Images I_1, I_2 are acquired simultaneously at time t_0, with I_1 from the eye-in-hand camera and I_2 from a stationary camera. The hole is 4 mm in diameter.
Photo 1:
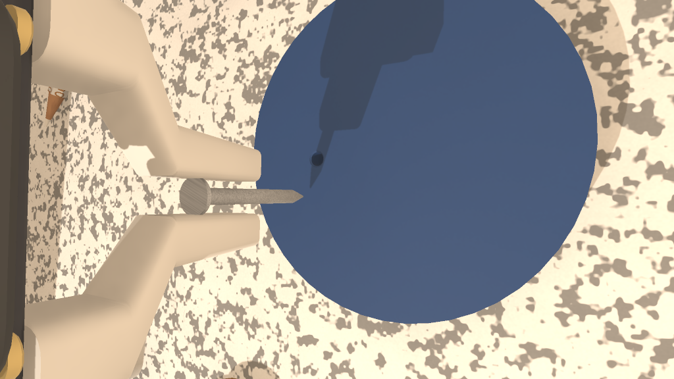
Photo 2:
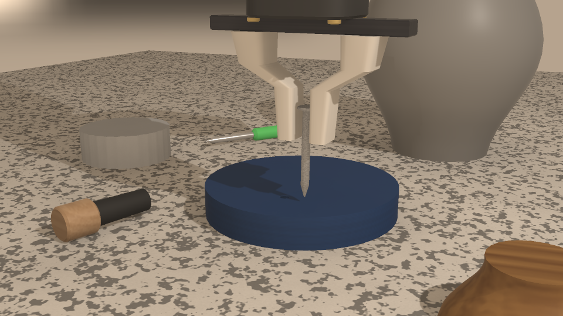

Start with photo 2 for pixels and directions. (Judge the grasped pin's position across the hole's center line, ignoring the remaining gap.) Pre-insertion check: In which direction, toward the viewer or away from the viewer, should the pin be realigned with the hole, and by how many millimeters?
Away from the viewer, 7 mm
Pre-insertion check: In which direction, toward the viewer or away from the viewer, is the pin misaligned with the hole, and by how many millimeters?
Toward the viewer, 7 mm
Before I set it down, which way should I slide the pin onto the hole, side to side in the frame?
Left
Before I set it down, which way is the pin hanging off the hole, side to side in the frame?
Right
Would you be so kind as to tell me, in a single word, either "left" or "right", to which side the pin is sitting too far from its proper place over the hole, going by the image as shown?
right
